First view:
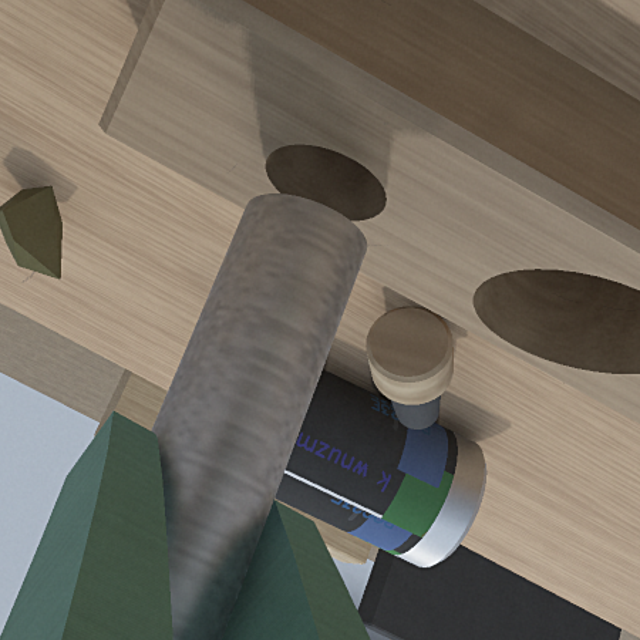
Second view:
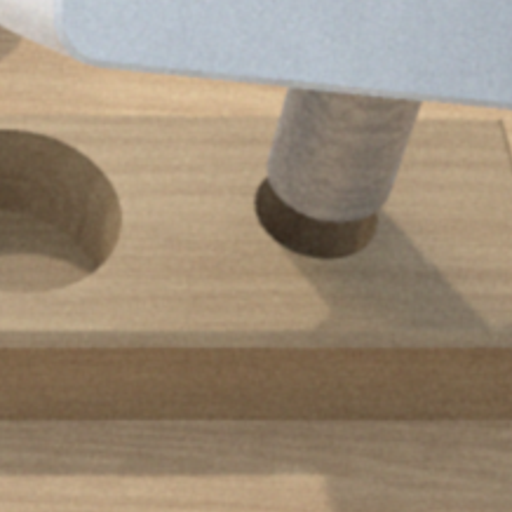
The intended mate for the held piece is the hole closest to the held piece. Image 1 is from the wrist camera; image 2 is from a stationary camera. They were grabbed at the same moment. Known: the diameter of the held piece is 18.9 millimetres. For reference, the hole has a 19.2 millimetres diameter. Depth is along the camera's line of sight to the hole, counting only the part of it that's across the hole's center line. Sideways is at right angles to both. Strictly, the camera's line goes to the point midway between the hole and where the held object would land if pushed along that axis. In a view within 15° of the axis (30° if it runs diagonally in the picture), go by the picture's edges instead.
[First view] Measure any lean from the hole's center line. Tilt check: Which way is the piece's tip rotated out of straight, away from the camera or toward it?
The tip is rotated 2° toward the camera.

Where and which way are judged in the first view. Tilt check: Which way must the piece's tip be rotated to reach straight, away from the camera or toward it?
The tip must be rotated 2° away from the camera.

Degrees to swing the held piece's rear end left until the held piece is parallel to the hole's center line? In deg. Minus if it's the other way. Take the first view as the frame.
+1

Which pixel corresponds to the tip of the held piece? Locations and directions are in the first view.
[305, 229]

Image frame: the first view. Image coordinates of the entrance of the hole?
[324, 184]

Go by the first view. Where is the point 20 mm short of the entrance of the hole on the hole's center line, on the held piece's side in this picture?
[277, 297]

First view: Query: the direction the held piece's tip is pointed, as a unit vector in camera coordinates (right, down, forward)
[0.38, -0.88, 0.28]

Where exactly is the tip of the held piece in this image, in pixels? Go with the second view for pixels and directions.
[329, 174]

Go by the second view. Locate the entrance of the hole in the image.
[316, 211]

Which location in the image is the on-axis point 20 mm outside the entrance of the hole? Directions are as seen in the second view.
[349, 120]

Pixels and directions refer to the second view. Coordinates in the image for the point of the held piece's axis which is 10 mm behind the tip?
[344, 127]

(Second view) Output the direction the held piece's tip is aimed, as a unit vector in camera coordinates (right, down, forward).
[-0.05, 0.57, 0.82]

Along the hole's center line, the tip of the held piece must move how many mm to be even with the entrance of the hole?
8.1 mm

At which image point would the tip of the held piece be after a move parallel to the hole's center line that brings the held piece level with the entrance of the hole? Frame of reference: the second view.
[315, 210]

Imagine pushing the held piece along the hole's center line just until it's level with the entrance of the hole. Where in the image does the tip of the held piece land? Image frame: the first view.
[324, 184]
